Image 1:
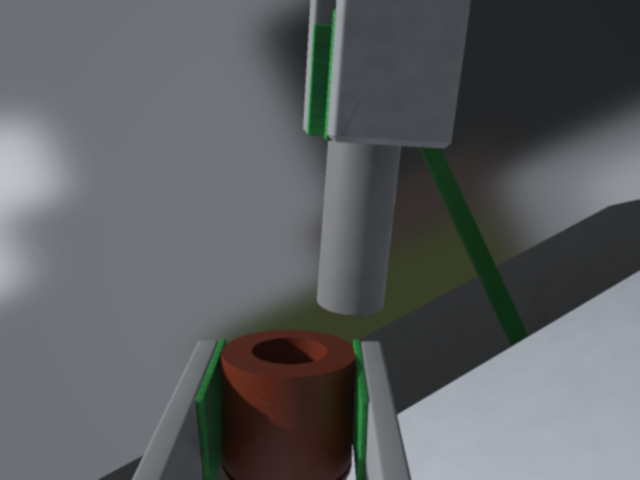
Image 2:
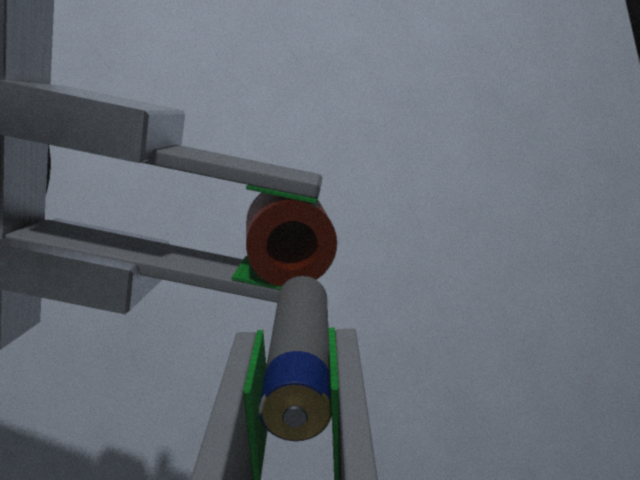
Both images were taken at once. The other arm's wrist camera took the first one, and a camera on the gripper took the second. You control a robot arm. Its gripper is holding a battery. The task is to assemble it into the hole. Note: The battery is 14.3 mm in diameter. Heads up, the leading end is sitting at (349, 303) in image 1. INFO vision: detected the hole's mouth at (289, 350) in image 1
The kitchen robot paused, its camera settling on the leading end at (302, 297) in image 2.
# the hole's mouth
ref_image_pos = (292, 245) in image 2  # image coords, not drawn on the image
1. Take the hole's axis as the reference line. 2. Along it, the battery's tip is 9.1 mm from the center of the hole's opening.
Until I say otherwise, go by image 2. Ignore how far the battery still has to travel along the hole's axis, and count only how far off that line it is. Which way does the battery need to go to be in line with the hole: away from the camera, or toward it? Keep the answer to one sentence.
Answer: It needs to go toward the camera.

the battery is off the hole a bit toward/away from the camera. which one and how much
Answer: away, 13.3 mm

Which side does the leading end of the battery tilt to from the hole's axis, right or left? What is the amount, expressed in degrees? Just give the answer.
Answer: Right, 8 deg
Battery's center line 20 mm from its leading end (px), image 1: (358, 212)
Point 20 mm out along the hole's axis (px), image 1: (291, 254)
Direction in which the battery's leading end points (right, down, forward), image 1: [-0.07, 0.96, 0.25]
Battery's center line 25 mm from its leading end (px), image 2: (299, 344)
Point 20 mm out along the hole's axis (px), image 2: (299, 271)
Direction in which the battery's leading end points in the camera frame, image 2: [0.00, -0.34, 0.94]
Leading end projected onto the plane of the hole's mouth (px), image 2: (299, 285)
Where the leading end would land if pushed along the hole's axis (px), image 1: (348, 344)

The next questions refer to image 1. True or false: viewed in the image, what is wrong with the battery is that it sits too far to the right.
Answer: True
